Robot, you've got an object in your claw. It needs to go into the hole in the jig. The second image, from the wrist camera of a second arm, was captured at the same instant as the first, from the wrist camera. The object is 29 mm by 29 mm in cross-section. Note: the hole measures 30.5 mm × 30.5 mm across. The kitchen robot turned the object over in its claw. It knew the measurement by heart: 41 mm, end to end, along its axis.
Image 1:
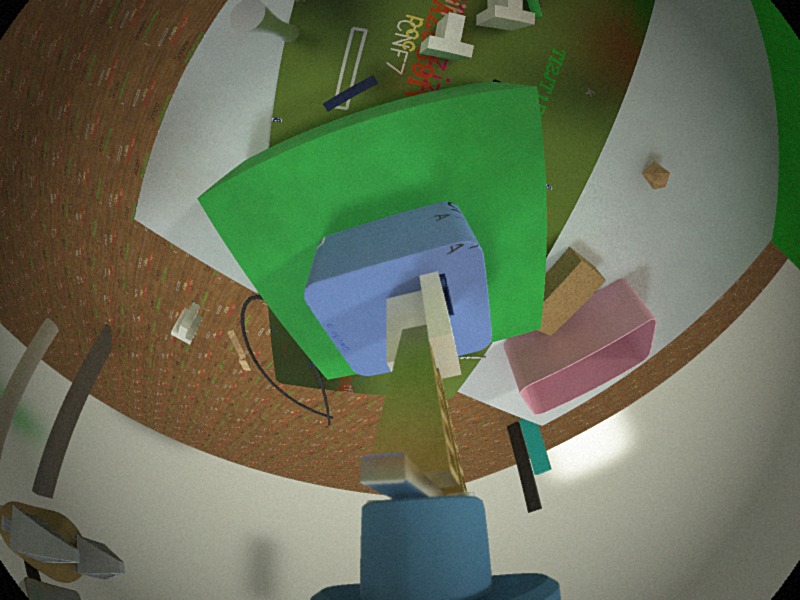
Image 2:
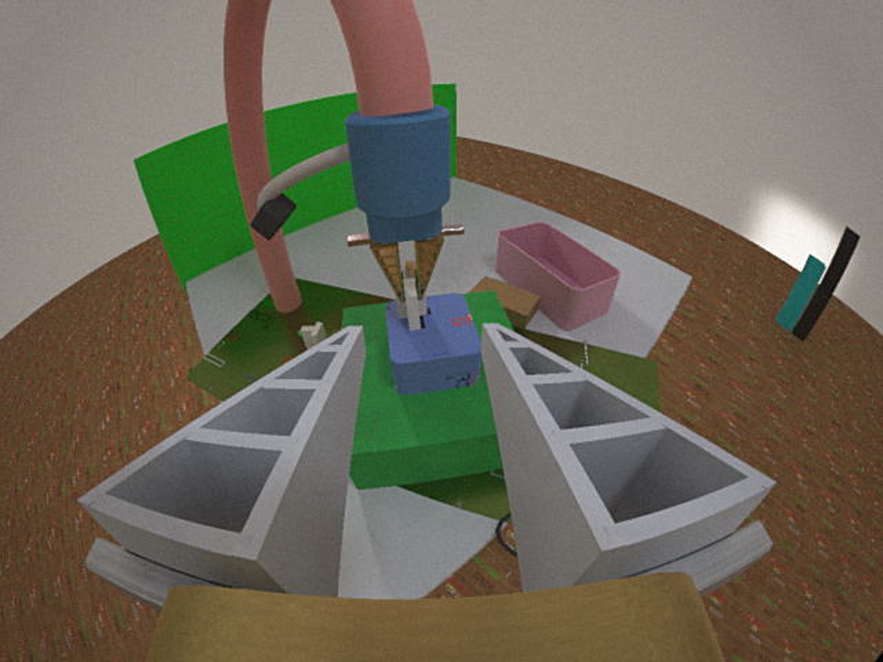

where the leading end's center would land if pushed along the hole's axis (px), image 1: (415, 299)
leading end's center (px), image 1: (416, 299)
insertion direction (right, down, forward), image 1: [-0.07, -0.66, 0.74]
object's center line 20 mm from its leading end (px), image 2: (411, 304)
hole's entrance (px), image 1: (421, 303)
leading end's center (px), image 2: (413, 320)
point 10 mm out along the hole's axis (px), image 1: (424, 316)
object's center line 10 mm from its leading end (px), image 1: (417, 313)
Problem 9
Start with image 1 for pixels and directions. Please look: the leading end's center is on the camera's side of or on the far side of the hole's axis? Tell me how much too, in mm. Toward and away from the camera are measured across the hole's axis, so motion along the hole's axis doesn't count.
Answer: 3.5 mm to the camera's side
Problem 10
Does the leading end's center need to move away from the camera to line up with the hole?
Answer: yes
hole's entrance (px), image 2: (417, 318)
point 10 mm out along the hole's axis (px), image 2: (416, 310)
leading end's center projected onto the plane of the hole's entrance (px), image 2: (413, 320)
